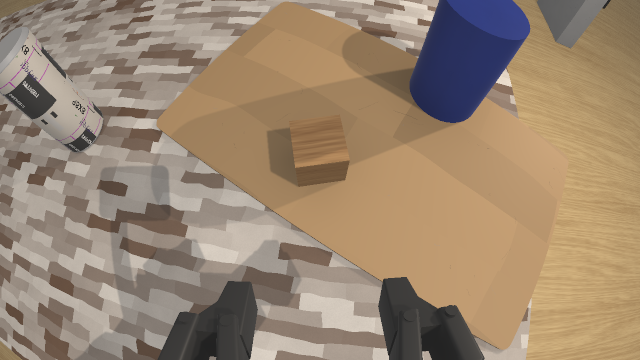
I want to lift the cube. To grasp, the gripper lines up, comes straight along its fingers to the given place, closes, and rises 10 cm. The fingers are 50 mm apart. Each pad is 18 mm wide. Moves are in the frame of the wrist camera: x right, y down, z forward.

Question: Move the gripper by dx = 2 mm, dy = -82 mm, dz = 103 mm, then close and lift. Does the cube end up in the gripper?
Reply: Yes

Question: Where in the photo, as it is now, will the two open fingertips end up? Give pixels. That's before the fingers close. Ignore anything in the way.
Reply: [286, 129] and [356, 128]

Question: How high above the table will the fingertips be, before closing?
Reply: 29 mm

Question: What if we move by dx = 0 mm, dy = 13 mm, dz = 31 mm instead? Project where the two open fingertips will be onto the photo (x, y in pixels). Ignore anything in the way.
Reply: [268, 298] and [367, 295]

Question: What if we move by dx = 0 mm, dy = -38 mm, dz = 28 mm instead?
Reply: [264, 197] and [371, 195]
